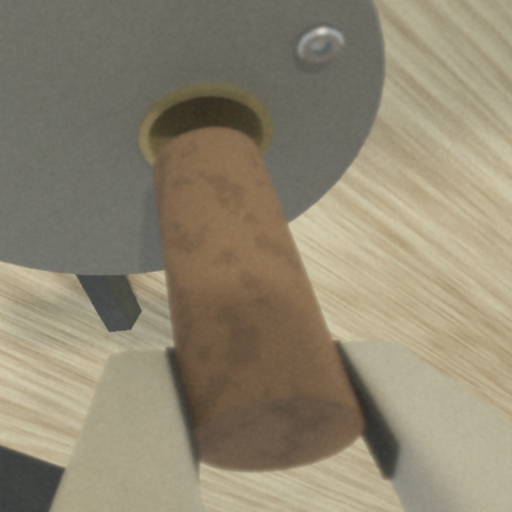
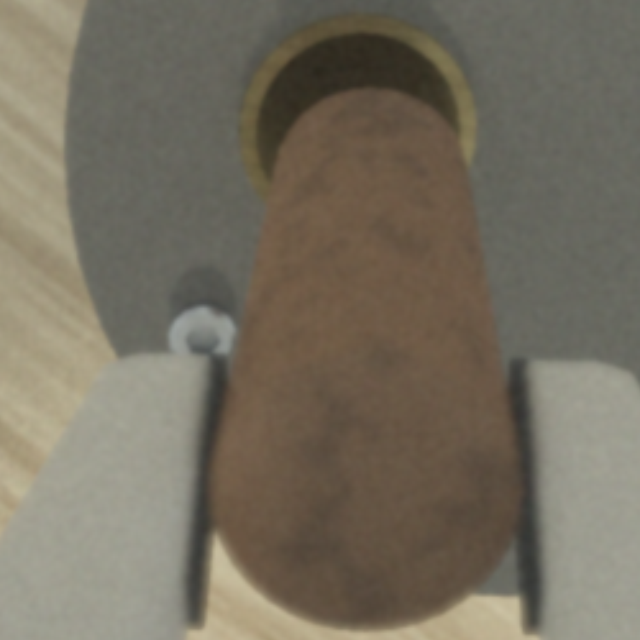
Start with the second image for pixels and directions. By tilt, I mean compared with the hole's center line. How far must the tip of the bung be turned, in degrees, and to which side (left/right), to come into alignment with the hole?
6 degrees, left
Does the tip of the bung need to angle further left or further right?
Further left
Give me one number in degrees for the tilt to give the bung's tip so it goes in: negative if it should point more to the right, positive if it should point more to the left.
+6°
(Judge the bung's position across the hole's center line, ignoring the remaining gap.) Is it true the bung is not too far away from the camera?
No
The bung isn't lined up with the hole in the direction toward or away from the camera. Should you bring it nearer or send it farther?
Nearer
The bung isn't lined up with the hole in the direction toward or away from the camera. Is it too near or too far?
Too far
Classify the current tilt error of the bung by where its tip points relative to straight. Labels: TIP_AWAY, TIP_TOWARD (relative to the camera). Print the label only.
TIP_TOWARD
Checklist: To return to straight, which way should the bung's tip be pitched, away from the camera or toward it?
The tip should be pitched 2° away from the camera.
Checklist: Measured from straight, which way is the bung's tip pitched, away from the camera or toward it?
The tip is pitched 2° toward the camera.
